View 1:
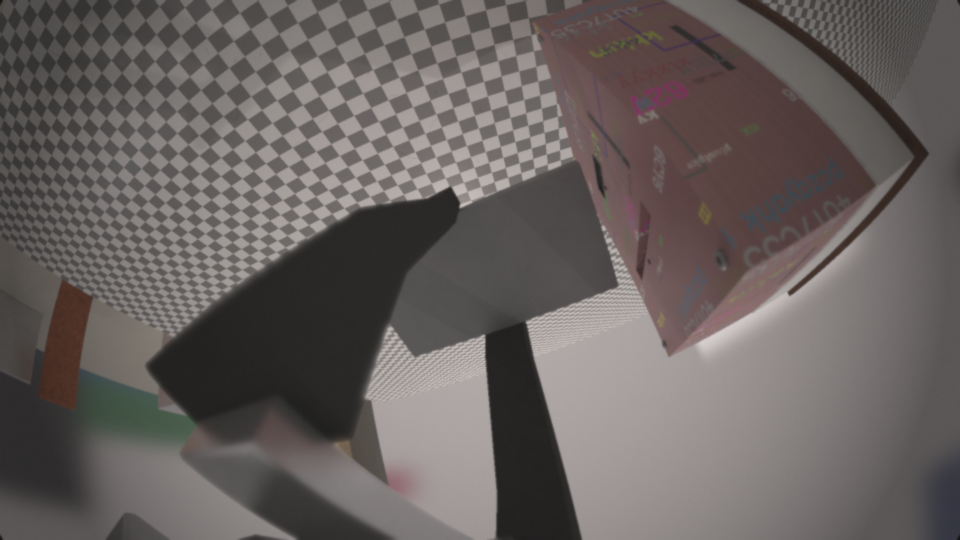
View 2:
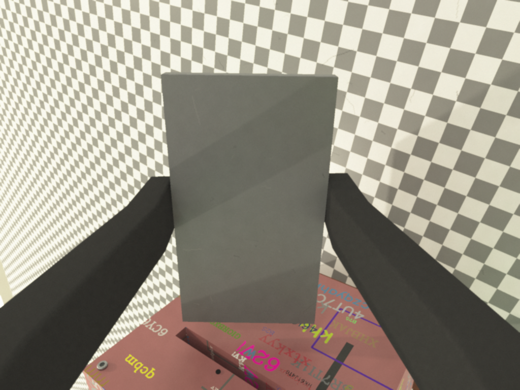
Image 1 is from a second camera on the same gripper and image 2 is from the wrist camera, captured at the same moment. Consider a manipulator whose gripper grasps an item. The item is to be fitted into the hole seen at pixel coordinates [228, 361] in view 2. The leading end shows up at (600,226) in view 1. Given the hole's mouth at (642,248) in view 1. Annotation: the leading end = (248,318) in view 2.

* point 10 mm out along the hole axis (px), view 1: (617,259)
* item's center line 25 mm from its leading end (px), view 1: (539,250)
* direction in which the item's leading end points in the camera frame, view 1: [0.90, -0.35, -0.24]
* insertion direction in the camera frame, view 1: [0.89, -0.40, -0.21]
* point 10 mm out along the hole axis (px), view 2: (226,343)
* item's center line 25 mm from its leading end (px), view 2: (248,268)
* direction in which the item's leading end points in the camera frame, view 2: [-0.01, 0.91, 0.41]
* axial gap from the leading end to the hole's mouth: 9.8 mm
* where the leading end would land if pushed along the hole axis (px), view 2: (249,335)
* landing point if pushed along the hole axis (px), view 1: (622,216)
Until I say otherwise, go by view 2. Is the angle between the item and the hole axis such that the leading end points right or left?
left
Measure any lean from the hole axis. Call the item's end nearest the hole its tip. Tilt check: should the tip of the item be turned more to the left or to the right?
right
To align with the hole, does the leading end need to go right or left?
left
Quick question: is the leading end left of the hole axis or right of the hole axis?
right
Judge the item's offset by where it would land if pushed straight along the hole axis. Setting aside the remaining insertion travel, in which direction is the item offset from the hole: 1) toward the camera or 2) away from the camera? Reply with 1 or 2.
2
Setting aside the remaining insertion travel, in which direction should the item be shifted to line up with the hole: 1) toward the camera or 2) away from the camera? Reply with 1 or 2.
1
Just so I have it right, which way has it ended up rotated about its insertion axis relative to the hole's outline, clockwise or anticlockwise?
Anticlockwise
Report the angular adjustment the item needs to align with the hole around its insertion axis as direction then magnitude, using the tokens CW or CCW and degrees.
CW 36
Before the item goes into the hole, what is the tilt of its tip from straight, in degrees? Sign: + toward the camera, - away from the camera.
+2°
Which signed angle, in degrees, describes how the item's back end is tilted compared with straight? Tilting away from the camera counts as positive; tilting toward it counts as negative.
+2°
